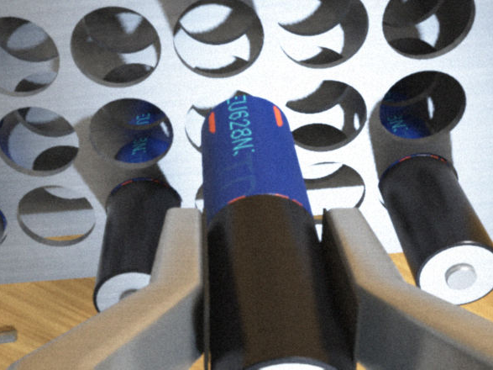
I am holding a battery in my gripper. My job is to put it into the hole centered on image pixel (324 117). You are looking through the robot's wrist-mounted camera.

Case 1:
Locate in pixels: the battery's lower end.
(245, 133)
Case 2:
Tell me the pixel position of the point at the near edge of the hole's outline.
(317, 80)
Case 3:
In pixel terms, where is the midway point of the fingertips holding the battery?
(263, 243)
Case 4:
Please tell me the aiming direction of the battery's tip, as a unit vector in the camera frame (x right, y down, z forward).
[-0.02, -0.47, 0.88]
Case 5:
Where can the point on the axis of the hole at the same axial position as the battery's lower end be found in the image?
(339, 162)
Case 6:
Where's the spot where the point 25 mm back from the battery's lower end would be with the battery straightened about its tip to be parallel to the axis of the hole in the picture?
(253, 202)
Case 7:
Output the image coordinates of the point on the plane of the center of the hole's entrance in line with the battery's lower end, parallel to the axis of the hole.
(239, 89)
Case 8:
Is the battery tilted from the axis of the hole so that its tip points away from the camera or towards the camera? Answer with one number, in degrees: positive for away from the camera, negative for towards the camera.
0.0
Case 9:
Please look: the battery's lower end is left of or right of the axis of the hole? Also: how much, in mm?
20.0 mm left
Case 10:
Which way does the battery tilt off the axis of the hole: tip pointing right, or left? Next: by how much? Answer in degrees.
0.9 degrees left
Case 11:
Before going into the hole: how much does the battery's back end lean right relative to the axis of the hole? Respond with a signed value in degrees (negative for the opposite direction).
0.9
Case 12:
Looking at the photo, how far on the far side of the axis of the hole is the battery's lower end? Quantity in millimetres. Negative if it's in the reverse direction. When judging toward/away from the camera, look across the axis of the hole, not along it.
-13.9
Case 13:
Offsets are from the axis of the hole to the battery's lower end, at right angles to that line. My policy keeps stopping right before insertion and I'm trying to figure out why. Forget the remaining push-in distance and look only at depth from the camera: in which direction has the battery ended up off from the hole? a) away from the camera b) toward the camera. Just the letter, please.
b
